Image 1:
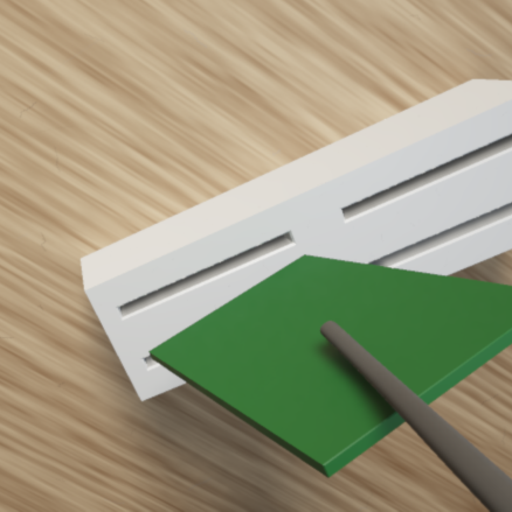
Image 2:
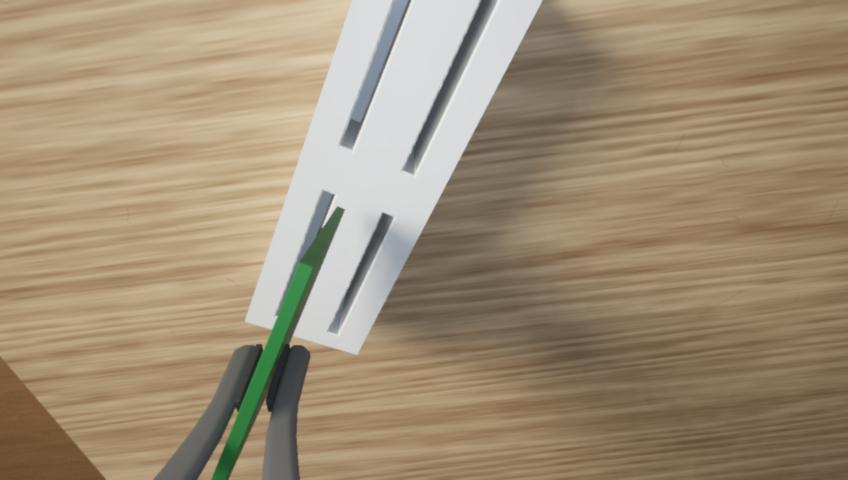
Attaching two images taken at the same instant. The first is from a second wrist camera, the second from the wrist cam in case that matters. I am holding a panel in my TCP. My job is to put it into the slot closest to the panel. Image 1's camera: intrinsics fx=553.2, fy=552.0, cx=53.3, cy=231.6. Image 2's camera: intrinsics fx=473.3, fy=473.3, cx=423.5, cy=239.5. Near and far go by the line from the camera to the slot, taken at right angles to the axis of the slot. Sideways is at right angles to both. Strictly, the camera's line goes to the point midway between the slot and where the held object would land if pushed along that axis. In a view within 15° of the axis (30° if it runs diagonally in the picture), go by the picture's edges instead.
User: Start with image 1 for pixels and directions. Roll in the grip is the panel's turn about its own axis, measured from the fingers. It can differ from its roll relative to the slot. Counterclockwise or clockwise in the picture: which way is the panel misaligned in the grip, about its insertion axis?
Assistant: clockwise
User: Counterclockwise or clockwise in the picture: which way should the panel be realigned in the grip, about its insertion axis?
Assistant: counterclockwise
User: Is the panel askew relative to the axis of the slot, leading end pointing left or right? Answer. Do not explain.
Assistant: Left
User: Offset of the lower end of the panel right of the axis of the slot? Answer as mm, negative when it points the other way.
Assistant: +4.6
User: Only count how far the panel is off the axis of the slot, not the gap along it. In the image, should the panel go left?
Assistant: Yes
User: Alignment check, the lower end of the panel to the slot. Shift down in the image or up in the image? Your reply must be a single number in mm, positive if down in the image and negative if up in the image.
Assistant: -3.2
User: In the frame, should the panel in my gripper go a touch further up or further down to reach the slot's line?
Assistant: up
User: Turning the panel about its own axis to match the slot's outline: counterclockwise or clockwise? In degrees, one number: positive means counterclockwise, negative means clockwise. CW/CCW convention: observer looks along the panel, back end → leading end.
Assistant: +1
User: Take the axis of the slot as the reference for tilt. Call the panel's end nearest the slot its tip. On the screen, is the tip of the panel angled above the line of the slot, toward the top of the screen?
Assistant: No
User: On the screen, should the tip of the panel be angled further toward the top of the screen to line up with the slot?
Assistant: Yes
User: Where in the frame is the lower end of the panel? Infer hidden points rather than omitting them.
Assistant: (230, 305)
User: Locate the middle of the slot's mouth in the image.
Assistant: (204, 276)
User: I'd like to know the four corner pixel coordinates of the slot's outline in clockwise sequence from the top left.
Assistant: (117, 308), (289, 232), (293, 243), (122, 318)
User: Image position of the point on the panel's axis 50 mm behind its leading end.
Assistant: (343, 343)
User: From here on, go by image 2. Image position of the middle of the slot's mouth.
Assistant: (302, 261)
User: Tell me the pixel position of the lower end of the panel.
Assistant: (308, 287)
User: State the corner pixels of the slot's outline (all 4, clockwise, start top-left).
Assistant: (322, 191), (335, 195), (286, 320), (275, 316)
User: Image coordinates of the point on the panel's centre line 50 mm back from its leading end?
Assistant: (279, 344)
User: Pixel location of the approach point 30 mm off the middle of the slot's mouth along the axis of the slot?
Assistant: (286, 309)
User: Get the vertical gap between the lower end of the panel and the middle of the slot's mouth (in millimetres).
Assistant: 17.8 mm
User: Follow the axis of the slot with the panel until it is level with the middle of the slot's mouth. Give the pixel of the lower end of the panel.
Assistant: (316, 260)
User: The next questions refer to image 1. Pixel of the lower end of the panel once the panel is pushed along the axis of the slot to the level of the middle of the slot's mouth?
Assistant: (215, 284)
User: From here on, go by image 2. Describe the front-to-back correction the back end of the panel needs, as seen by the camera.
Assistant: Leaning away from the camera
